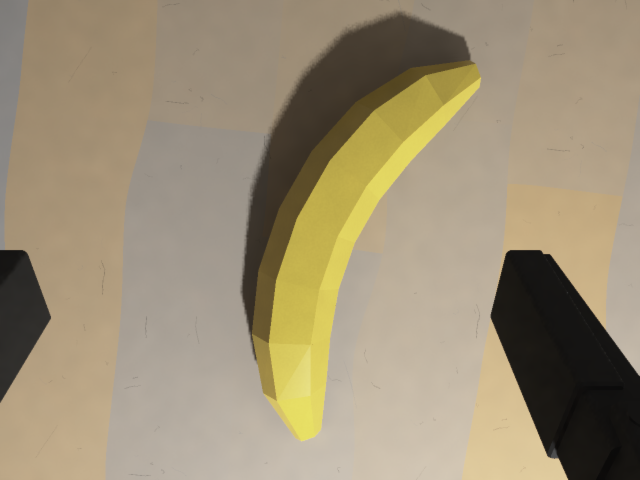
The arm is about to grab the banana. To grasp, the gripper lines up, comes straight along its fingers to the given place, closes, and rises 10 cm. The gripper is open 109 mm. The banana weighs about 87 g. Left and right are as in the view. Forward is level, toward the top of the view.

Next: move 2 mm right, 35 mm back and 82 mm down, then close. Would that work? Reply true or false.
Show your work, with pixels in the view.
Open fingertips: [155, 340] and [429, 339]
Their height above the table: 15 mm
Way in: clear.
The fingers overlap it by 15 mm from their tips.
Width at the pads: 29 mm
Once gripped, the pads press on it about 15° from head-on.
Weight: about 87 g
Center of mass: [334, 233]
The pads can hold that.
Answer: true
